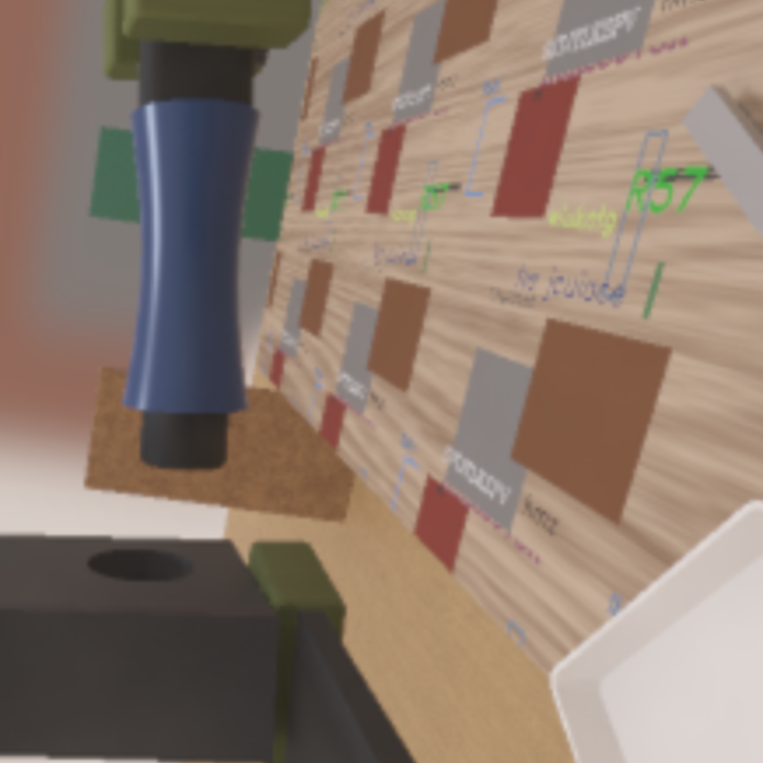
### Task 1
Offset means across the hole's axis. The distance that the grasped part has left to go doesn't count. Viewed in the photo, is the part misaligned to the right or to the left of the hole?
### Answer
Right
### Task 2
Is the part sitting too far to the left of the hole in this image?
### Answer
No
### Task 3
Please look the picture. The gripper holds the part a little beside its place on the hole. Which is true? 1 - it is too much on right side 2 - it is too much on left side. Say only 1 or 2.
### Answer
1
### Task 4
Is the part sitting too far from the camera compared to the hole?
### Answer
Yes
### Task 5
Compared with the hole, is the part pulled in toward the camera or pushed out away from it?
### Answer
Pushed out
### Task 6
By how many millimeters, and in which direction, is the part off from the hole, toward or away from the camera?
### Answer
11.2 mm away from the camera
